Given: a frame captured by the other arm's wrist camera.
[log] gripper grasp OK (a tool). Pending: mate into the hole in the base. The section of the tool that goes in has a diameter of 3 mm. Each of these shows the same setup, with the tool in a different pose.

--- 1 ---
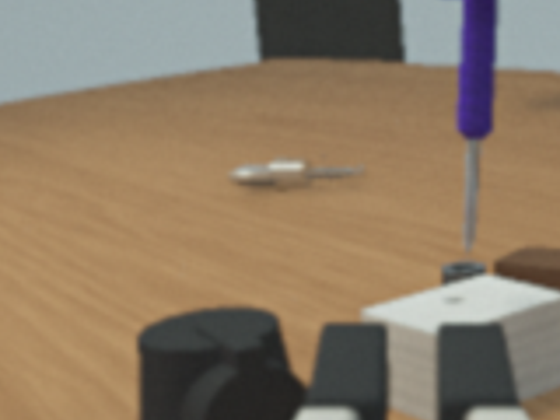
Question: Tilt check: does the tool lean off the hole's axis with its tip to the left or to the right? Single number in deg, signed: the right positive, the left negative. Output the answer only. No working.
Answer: -7
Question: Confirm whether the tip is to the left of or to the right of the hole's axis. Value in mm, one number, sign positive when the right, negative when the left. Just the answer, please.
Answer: 3.7
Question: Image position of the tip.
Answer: (468, 256)
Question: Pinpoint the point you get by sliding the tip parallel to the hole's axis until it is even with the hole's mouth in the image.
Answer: (471, 304)

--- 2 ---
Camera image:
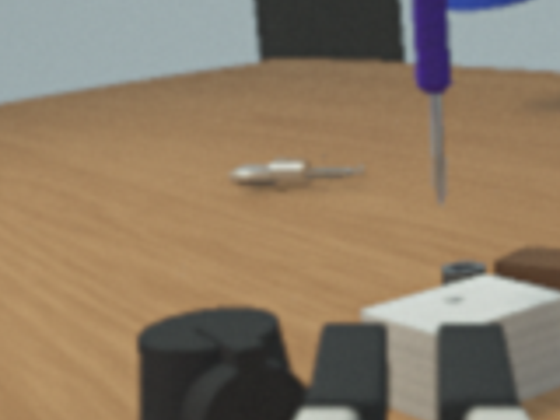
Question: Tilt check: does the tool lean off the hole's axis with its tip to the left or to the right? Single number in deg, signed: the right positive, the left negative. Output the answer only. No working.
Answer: -1
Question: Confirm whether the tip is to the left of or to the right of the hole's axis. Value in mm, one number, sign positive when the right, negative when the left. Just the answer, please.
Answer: -1.5
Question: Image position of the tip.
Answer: (441, 208)
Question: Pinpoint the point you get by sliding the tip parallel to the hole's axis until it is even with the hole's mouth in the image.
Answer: (447, 299)

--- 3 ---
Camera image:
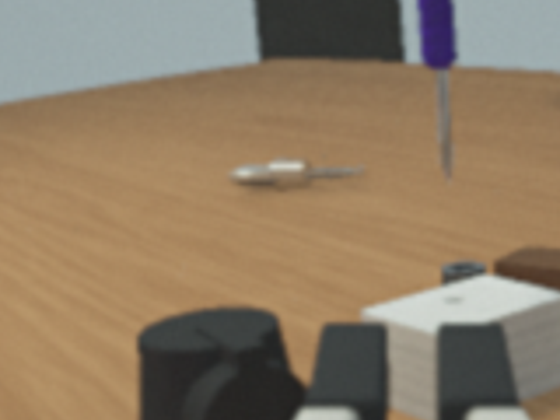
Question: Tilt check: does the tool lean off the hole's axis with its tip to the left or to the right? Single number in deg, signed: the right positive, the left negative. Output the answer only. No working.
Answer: 0
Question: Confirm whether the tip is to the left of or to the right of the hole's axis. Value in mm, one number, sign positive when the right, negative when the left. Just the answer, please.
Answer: 0.4
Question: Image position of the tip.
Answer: (448, 184)
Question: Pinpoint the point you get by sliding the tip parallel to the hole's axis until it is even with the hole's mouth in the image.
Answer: (456, 298)

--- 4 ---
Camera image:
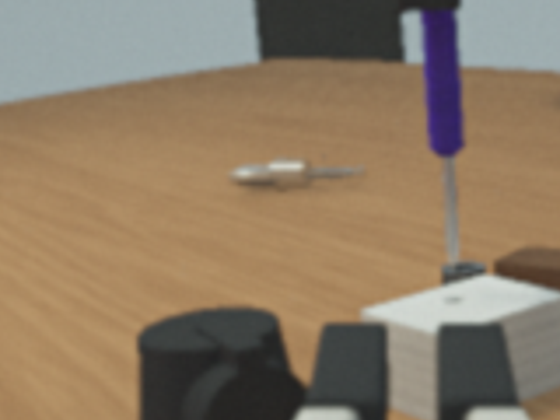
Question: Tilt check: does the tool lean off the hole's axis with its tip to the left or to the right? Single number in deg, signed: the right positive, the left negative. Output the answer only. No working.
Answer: -1
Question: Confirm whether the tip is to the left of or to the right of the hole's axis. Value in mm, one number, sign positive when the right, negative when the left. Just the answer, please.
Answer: 0.3
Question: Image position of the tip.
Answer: (453, 267)
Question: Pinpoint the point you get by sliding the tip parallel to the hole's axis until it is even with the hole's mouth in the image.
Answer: (455, 297)

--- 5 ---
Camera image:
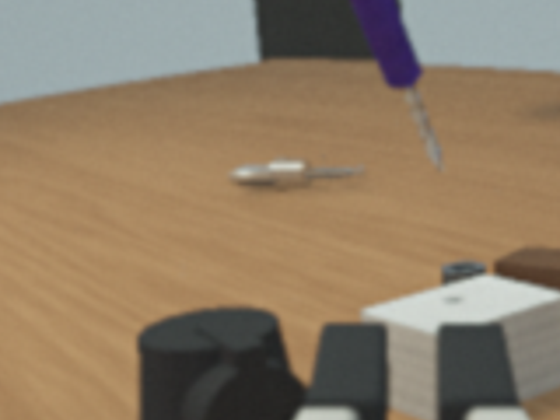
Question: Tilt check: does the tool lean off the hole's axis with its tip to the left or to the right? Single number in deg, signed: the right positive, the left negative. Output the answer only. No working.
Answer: 13
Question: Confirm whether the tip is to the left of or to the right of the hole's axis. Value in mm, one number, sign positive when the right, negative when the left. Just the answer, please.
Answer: -0.8
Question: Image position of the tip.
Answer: (441, 171)
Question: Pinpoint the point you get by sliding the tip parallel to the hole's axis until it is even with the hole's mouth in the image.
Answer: (451, 304)

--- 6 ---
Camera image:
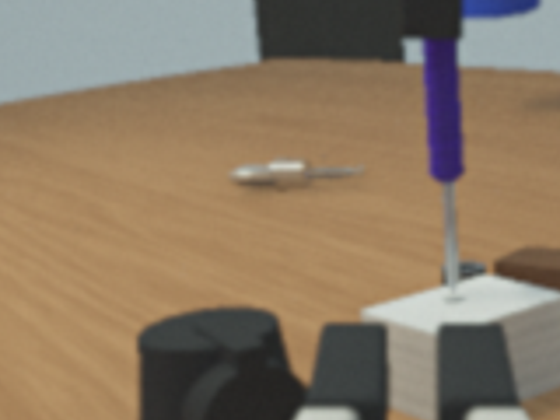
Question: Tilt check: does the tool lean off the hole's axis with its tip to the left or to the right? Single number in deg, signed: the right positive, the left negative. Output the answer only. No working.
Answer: -1
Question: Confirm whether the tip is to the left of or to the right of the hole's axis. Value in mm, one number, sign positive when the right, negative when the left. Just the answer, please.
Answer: -0.1
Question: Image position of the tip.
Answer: (453, 294)
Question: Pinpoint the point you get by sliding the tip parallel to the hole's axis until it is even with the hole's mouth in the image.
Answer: (453, 296)

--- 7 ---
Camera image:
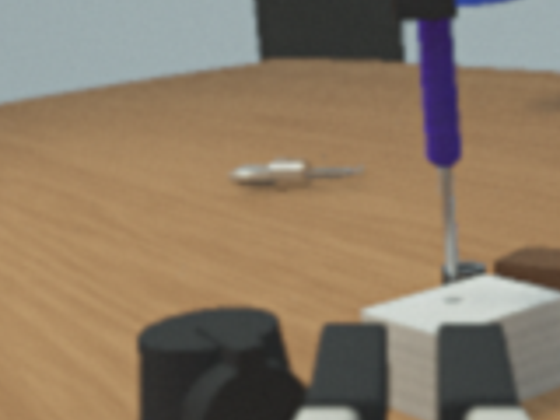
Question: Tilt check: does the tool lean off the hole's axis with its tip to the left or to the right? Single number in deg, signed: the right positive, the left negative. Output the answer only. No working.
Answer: 0
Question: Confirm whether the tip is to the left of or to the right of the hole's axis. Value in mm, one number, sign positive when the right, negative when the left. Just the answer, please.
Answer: 0.0
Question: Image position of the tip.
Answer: (452, 278)
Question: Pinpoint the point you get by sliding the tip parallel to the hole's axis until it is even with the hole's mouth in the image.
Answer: (454, 298)

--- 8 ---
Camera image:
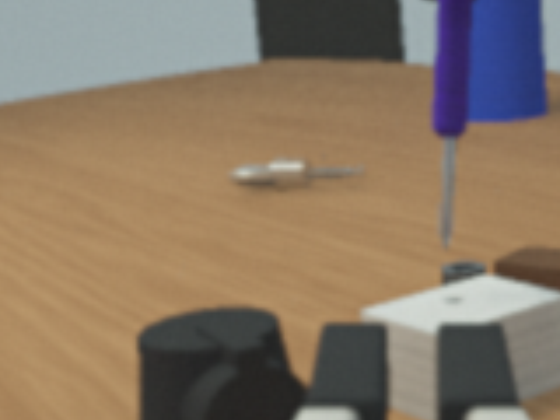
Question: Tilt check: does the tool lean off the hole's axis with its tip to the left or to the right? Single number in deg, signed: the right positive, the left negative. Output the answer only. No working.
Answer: -6
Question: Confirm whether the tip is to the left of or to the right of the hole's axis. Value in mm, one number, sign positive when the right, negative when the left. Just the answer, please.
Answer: -1.4
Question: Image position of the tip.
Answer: (444, 252)
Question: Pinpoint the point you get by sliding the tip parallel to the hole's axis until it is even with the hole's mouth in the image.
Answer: (448, 298)
